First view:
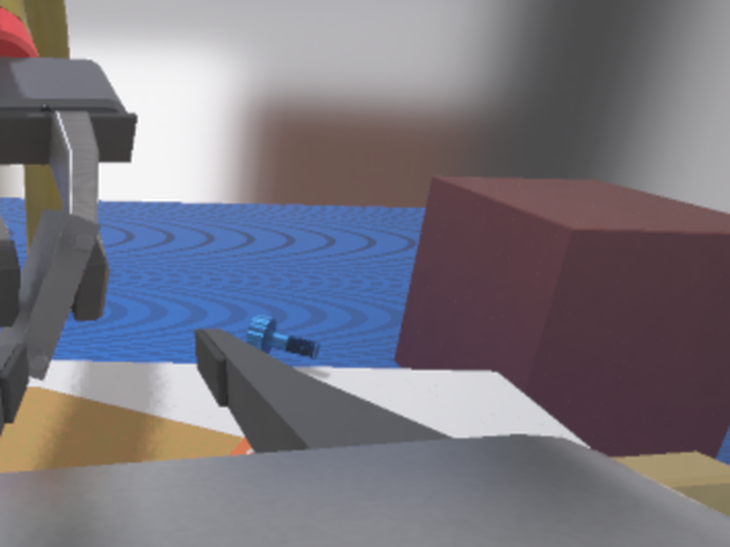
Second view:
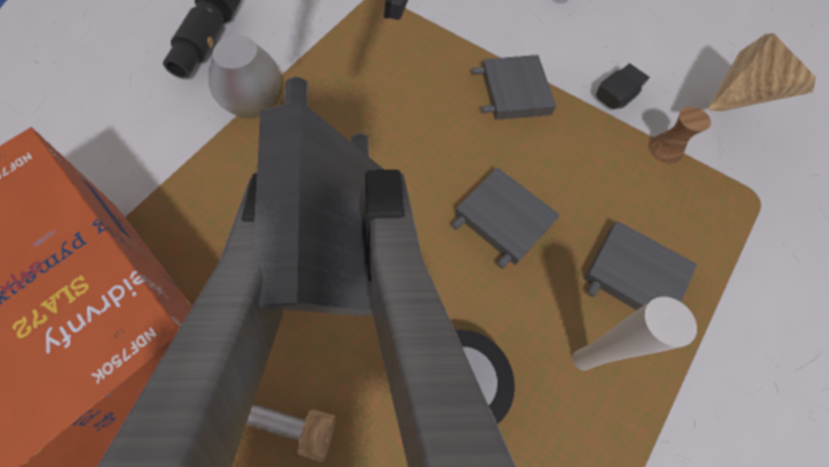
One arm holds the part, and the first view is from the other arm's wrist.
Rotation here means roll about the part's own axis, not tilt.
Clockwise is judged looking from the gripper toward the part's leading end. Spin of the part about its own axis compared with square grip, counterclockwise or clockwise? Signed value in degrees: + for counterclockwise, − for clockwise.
+22
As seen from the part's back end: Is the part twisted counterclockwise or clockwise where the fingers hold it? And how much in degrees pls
22° counterclockwise
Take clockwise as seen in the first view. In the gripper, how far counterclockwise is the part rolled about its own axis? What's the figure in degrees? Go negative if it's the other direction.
-22
